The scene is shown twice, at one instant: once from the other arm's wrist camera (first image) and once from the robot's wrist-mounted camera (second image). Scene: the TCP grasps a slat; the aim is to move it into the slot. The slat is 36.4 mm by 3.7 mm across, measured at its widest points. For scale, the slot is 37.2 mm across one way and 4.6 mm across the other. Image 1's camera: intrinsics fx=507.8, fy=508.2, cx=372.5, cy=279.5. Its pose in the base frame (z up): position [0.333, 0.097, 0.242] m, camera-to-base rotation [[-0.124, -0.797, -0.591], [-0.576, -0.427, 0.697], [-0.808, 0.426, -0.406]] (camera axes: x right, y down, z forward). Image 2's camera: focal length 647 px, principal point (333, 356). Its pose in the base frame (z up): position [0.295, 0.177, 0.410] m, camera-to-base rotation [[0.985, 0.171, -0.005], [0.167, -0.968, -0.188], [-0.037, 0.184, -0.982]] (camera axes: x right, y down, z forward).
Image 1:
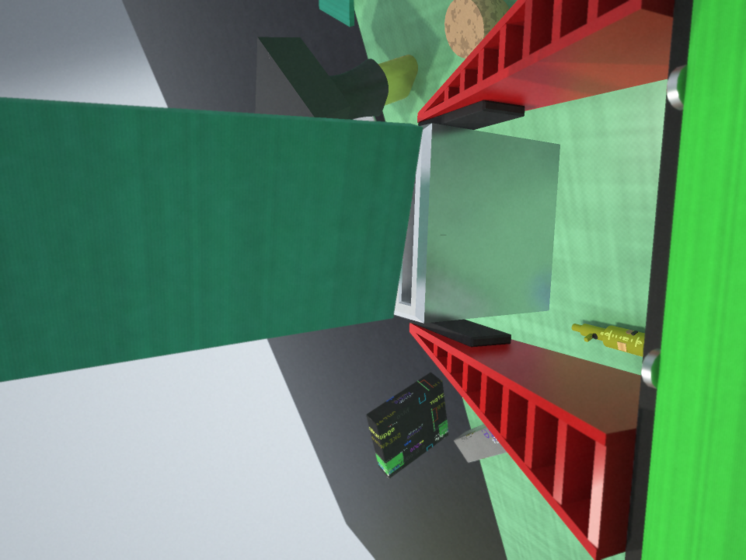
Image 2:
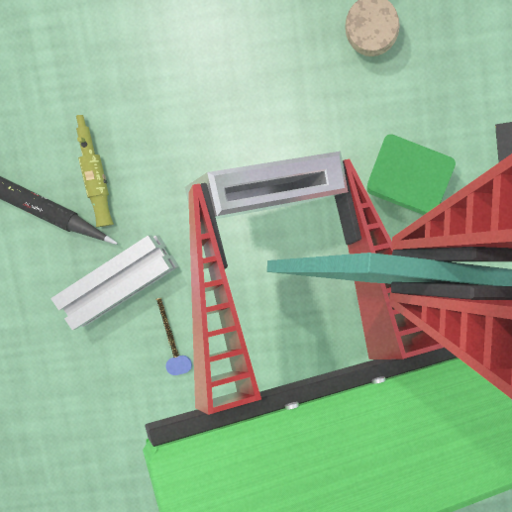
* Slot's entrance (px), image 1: (407, 231)
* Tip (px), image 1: (402, 226)
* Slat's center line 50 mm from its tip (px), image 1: (95, 244)
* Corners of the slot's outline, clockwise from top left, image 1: (404, 159), (415, 157), (409, 303), (399, 301)
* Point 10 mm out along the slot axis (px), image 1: (374, 231)
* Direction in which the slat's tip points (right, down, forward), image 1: [0.86, -0.10, 0.50]
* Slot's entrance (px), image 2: (277, 185)
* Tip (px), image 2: (321, 271)
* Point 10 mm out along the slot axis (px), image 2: (286, 182)
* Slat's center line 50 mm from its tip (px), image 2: (376, 272)
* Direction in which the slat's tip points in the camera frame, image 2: [-0.30, -0.12, 0.95]
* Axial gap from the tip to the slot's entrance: 23 mm
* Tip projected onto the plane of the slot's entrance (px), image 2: (298, 270)
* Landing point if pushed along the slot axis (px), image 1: (493, 229)

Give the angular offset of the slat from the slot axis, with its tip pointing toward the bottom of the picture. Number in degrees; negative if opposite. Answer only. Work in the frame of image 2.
2

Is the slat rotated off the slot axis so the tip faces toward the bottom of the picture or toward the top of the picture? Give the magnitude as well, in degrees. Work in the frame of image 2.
Down, 2°

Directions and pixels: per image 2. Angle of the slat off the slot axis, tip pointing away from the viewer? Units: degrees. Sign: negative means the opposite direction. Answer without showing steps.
4

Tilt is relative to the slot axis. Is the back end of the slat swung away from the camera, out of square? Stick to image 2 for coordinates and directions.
No

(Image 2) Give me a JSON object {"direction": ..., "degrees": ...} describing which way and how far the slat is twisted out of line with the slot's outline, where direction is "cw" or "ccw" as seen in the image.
{"direction": "cw", "degrees": 17}

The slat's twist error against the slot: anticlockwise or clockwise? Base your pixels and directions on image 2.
The twist error is clockwise.

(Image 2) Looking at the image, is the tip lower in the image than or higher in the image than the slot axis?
Lower

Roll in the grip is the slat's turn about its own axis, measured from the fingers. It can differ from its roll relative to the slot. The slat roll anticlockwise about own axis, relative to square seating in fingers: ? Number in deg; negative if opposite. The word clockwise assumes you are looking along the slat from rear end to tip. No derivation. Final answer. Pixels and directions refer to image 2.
-4

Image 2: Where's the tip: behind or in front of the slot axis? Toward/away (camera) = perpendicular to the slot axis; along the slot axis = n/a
Behind

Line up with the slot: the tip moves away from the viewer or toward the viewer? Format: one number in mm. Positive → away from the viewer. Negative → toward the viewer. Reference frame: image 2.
-3

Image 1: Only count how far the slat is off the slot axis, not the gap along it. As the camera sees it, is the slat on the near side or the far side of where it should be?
the near side
